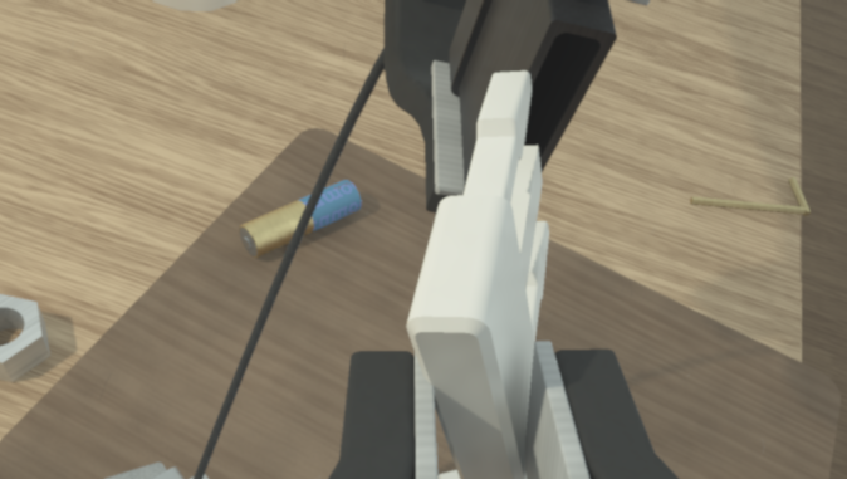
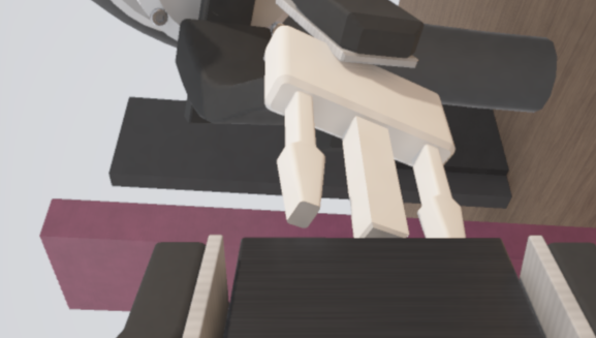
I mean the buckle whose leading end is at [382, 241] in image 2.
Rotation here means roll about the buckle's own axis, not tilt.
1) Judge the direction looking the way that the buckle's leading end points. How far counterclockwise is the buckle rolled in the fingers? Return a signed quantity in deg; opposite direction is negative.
13
